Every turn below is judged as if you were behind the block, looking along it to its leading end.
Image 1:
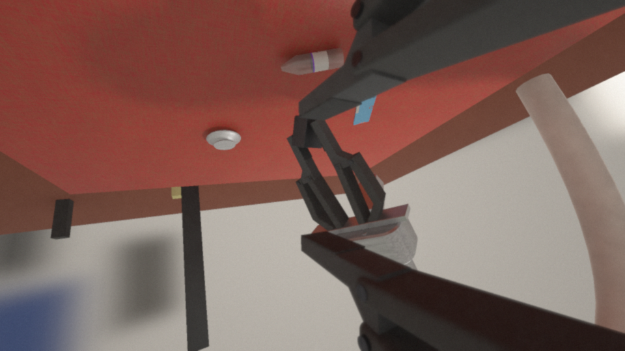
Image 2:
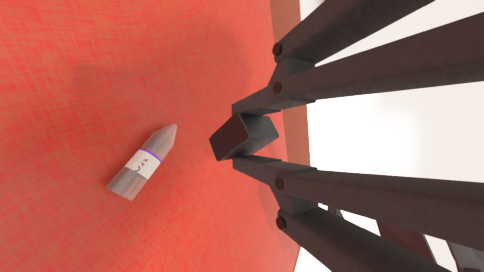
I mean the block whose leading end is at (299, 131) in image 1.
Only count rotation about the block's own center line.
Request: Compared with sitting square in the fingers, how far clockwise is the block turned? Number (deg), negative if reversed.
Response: -29.5
